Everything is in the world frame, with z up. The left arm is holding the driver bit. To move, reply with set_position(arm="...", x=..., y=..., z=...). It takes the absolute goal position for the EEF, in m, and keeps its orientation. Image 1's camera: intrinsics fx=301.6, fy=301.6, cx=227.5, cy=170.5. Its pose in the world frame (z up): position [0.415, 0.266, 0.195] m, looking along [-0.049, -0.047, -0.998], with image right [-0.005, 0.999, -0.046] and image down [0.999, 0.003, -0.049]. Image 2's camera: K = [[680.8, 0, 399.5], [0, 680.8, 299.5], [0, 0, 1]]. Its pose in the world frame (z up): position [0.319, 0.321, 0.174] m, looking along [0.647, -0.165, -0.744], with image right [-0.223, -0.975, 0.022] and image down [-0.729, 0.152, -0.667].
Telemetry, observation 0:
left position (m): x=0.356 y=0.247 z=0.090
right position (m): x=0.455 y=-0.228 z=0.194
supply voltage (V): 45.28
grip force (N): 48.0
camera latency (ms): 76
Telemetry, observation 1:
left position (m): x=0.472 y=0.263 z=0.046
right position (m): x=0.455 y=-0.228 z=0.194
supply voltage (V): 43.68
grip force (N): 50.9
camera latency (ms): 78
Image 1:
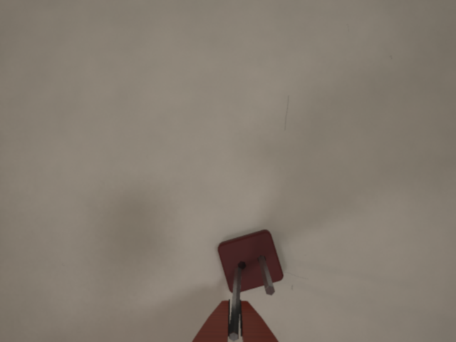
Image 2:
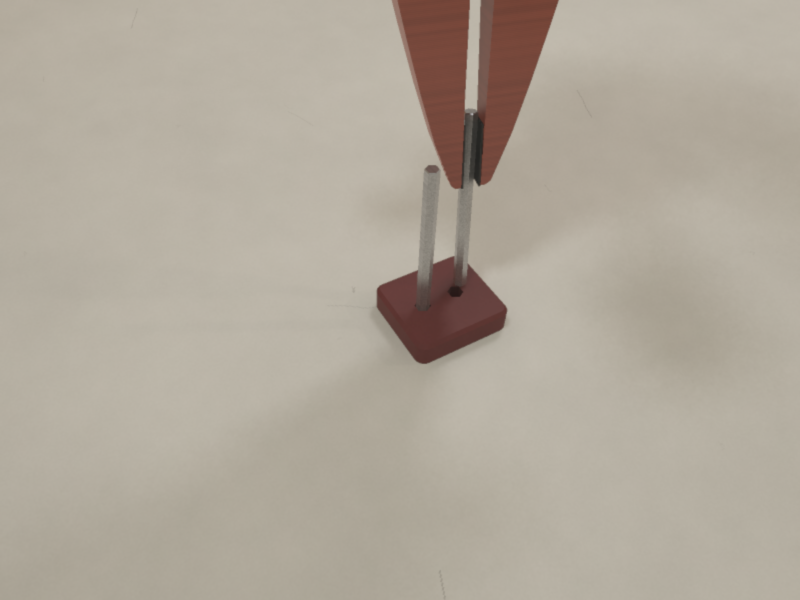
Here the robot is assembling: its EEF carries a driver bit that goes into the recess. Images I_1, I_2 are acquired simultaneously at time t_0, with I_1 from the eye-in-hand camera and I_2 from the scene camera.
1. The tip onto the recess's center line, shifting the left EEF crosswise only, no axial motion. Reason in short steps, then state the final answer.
Now at x=0.472 y=0.263 z=0.046
Move by x=-0.003 y=0.002 z=0.000
x: 0.472 - 0.003 = 0.469
y: 0.263 + 0.002 = 0.265
z: 0.046 + 0.000 = 0.046
So: set_position(arm="left", x=0.469, y=0.265, z=0.046)
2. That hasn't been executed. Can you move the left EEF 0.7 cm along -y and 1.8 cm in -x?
set_position(arm="left", x=0.454, y=0.256, z=0.046)
